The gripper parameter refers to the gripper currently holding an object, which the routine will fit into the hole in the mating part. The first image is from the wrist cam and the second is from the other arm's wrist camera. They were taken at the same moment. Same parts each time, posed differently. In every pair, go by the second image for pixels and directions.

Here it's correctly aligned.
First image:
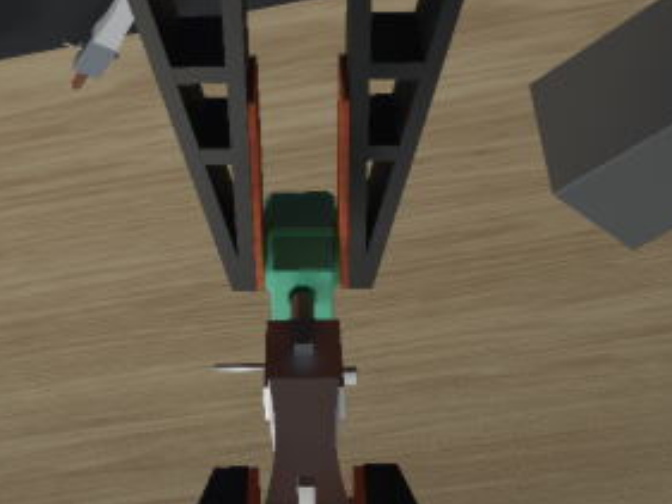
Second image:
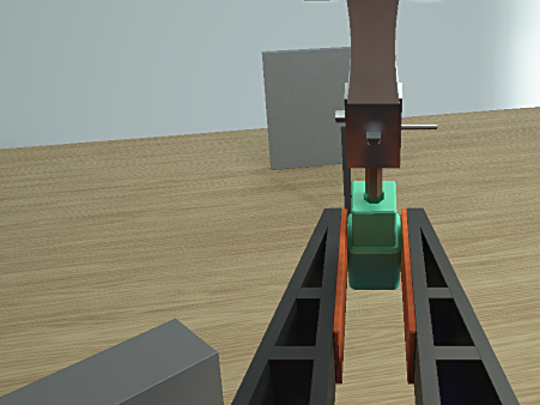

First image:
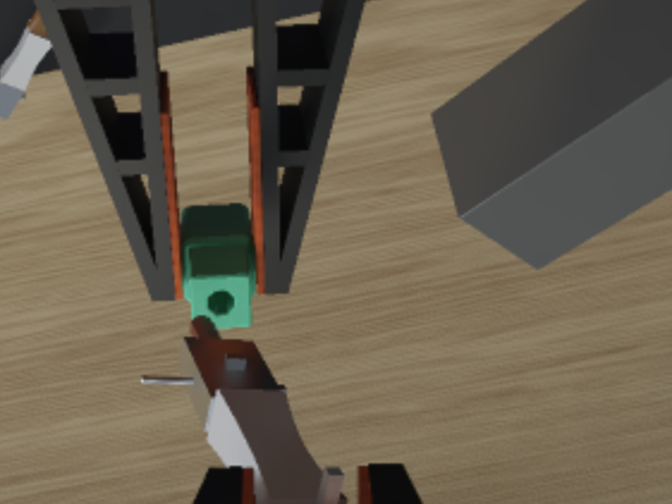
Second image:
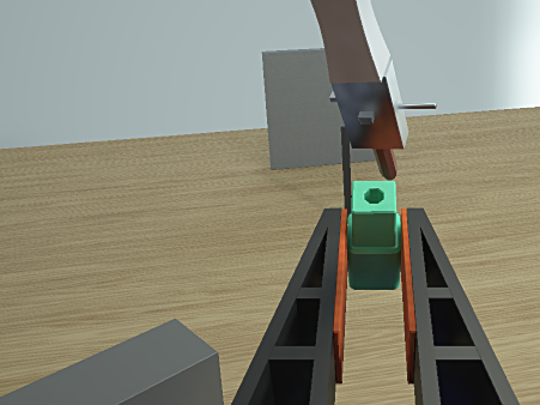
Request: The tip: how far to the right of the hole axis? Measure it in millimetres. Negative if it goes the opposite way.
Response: 4.0
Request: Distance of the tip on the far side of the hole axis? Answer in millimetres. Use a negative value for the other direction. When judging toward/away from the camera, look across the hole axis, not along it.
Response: 0.0
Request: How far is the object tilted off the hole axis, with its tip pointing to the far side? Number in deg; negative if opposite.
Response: 1
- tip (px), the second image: (390, 176)
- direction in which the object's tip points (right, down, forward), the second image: [0.22, 0.75, 0.62]

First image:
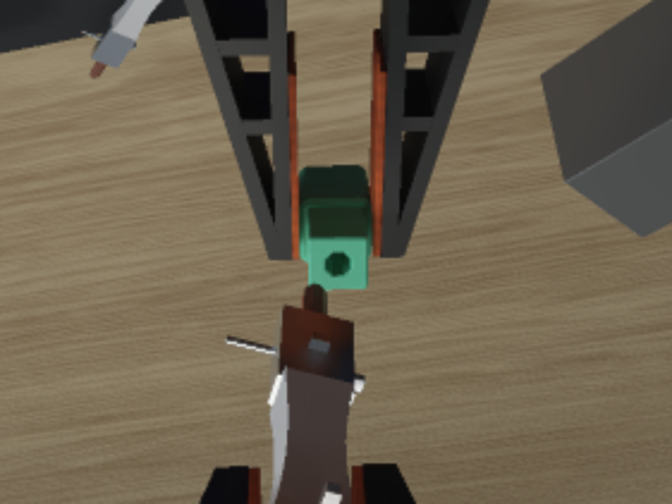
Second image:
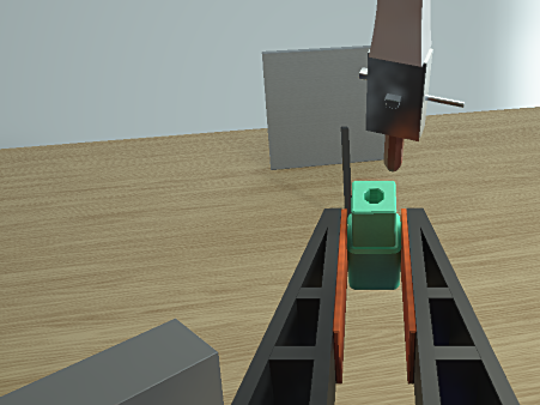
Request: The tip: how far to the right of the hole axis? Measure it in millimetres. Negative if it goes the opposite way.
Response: 4.4
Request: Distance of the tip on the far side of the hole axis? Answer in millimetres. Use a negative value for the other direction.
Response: -0.3
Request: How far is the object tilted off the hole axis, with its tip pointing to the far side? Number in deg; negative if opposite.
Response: -2
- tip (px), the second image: (392, 168)
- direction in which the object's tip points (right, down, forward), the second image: [-0.02, 0.79, 0.61]

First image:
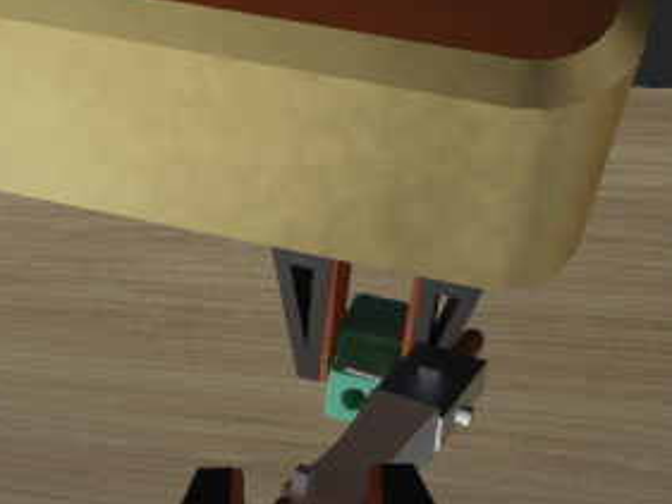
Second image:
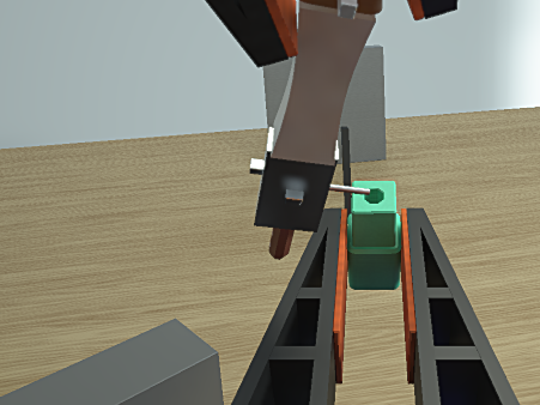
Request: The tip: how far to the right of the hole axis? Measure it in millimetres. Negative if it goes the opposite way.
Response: -22.4
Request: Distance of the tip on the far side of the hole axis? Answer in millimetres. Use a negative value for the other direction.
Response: -21.1
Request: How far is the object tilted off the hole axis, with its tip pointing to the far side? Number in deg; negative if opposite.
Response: 2
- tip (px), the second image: (277, 254)
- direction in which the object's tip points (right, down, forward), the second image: [-0.23, 0.75, 0.62]

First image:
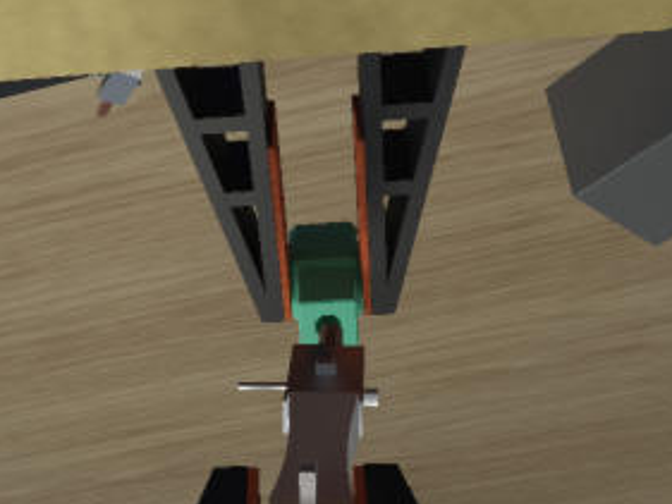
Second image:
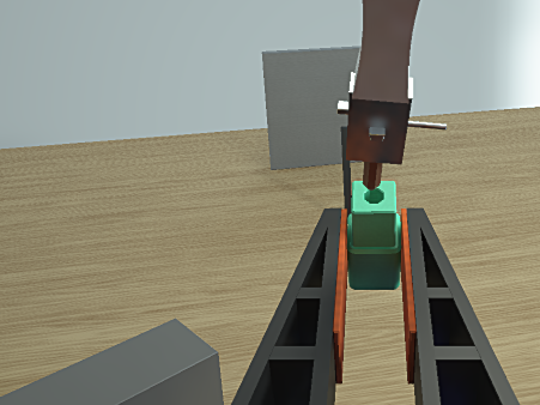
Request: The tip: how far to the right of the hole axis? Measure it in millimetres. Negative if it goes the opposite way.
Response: -0.7
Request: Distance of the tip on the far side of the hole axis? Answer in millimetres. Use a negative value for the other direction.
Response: -3.8
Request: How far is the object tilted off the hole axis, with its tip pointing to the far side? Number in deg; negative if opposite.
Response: 7
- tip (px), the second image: (371, 186)
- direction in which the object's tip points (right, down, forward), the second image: [-0.06, 0.70, 0.71]

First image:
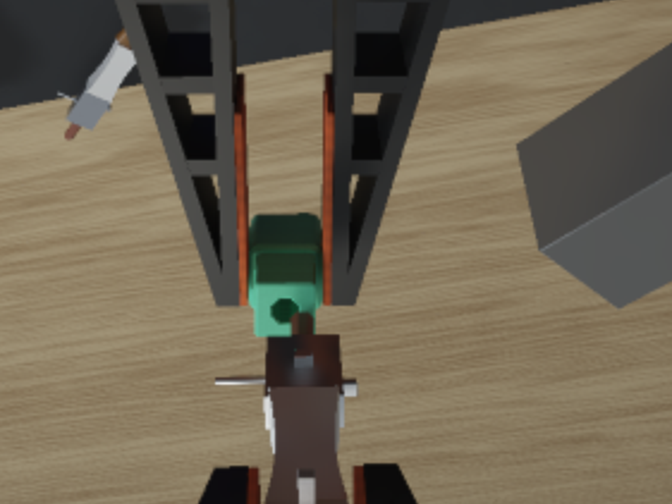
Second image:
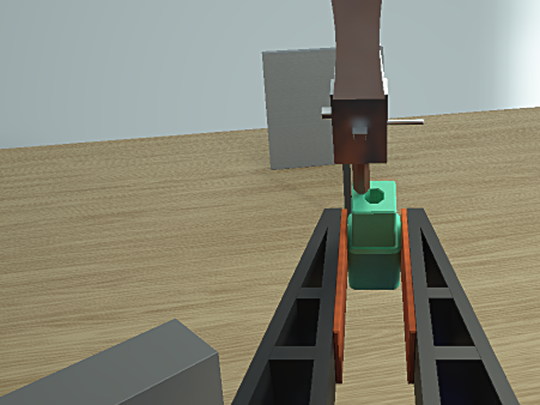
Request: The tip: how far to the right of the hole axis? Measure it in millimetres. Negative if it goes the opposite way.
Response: -3.0
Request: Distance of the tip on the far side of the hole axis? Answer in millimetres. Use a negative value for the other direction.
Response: 1.0
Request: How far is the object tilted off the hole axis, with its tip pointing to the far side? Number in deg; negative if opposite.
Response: 0
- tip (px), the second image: (361, 191)
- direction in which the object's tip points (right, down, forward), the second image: [0.01, 0.78, 0.63]
